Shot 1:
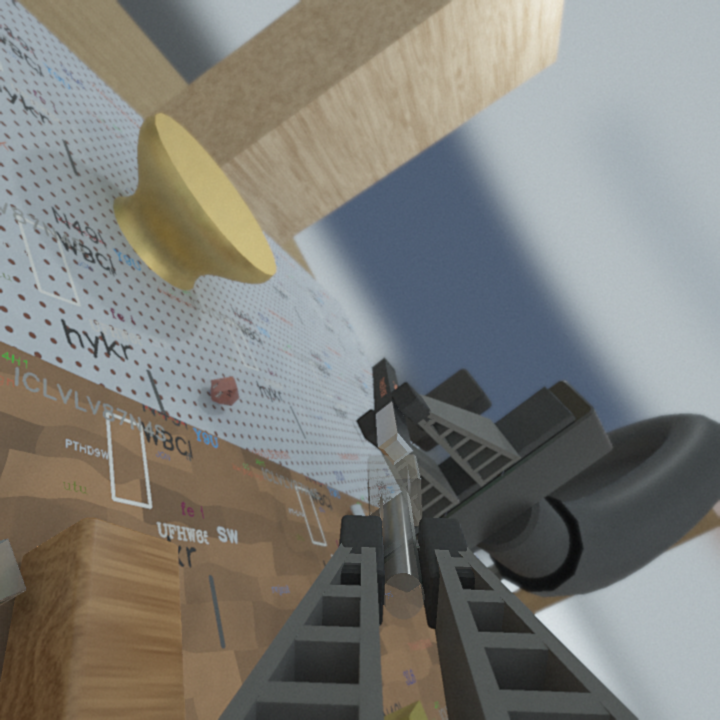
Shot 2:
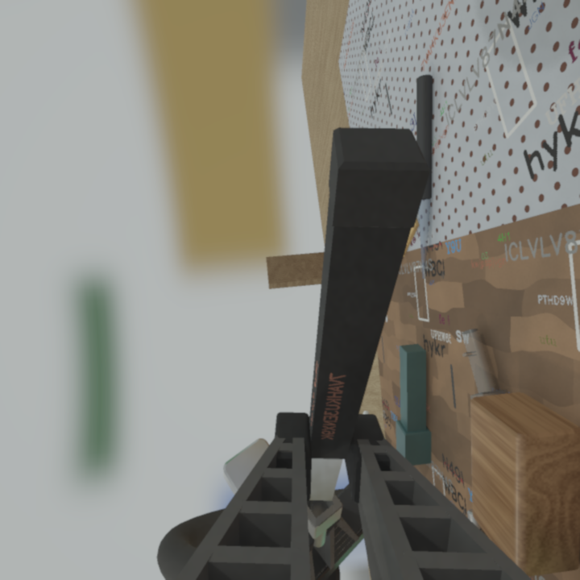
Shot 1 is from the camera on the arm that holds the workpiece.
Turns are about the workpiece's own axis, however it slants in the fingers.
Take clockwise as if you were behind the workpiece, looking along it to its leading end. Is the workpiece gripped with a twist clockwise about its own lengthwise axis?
No
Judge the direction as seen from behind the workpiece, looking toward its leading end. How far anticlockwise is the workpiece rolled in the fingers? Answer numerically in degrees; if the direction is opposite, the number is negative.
5
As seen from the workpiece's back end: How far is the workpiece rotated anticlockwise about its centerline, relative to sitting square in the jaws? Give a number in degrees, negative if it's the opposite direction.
5
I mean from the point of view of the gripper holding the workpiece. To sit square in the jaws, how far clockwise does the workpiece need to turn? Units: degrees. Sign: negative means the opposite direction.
5
